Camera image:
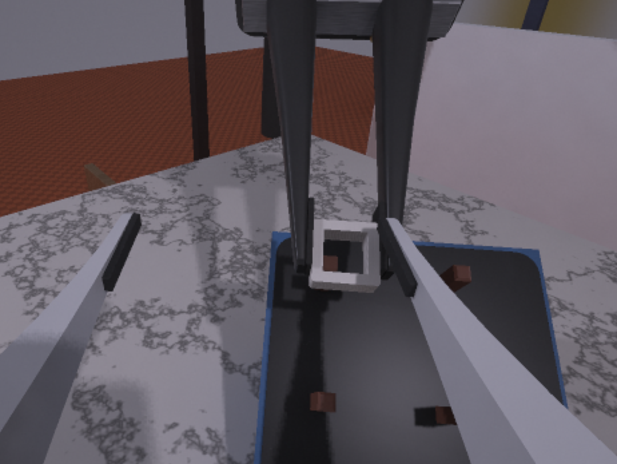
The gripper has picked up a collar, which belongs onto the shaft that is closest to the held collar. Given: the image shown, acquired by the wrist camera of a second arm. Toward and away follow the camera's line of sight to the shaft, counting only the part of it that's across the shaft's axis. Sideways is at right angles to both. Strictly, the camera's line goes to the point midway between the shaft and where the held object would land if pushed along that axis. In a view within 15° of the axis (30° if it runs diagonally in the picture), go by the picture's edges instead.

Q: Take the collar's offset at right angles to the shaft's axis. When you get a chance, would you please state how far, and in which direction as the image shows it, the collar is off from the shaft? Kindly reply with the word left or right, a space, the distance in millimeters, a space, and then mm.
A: right 4 mm
